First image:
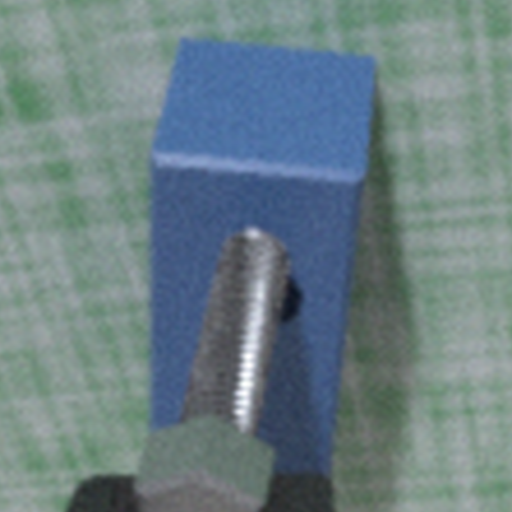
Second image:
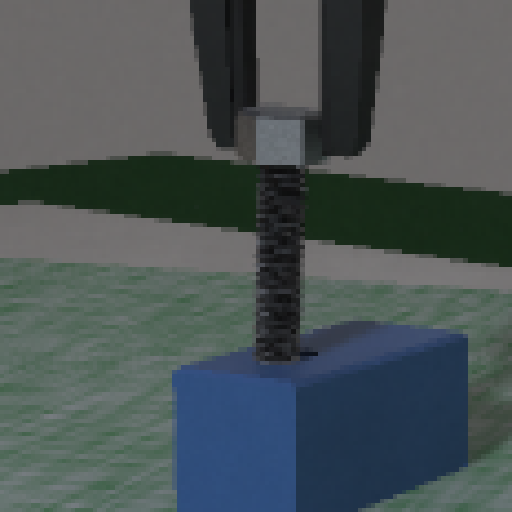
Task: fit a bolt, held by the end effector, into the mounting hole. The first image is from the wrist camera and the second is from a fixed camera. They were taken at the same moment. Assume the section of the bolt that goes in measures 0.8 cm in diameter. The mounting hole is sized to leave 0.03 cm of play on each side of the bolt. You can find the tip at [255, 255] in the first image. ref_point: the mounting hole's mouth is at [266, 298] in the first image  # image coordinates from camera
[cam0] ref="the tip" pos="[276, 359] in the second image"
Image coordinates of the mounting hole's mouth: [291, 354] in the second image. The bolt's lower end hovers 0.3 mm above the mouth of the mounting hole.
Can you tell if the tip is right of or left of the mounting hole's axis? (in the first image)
left

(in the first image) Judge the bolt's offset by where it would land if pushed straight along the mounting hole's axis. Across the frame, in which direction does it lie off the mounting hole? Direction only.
left

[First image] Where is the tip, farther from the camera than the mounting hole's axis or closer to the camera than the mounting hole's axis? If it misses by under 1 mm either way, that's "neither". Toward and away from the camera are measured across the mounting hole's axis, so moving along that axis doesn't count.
closer

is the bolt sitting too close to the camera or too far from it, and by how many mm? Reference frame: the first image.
too close to the camera, 6.3 mm
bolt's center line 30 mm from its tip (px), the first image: [213, 451]
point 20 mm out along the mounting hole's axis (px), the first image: [249, 422]
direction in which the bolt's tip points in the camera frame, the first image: [0.03, -0.75, 0.66]
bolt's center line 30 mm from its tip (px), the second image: [282, 172]
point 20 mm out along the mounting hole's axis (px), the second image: [290, 231]
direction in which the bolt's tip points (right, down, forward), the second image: [-0.07, 0.97, 0.25]
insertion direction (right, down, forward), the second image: [-0.03, 0.97, 0.23]
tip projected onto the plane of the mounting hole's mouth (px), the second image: [276, 361]
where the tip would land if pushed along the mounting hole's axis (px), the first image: [255, 253]
